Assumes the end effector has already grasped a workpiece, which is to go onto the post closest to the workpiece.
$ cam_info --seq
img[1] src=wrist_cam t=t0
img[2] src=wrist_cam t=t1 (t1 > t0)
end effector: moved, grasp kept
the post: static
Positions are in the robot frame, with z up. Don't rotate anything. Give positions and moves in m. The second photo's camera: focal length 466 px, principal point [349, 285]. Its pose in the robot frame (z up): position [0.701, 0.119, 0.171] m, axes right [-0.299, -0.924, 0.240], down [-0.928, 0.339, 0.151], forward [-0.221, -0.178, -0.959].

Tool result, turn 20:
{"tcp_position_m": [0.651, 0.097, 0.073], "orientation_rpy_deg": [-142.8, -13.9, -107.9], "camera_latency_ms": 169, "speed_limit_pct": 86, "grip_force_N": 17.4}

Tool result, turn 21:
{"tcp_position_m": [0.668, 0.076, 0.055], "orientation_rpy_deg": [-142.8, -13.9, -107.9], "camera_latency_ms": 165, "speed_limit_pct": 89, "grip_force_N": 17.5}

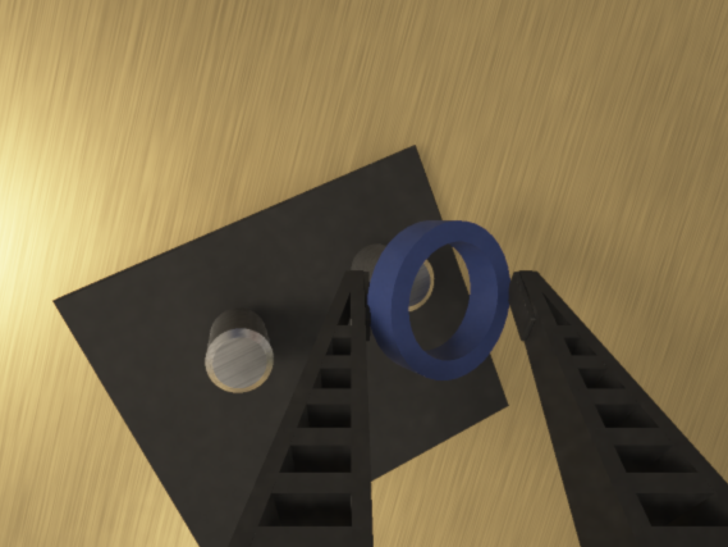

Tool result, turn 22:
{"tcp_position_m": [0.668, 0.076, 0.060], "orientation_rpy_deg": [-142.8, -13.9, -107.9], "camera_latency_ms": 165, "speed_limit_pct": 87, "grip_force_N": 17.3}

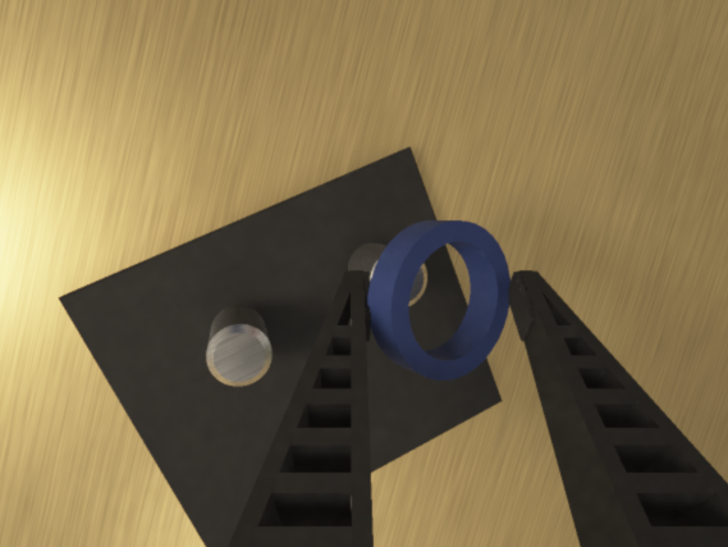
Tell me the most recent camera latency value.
165 ms
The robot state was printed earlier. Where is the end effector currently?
[0.668, 0.076, 0.060]
